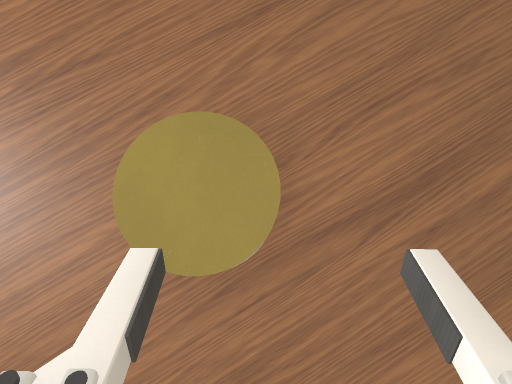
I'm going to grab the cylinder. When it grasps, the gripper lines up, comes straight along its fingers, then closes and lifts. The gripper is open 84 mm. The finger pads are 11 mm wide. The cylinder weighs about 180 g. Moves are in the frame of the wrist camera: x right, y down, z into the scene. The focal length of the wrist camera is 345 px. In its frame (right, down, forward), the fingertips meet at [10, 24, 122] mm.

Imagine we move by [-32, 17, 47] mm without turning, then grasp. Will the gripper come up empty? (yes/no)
yes

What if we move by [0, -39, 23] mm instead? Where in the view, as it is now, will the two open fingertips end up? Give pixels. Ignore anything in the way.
[178, 156] and [379, 157]
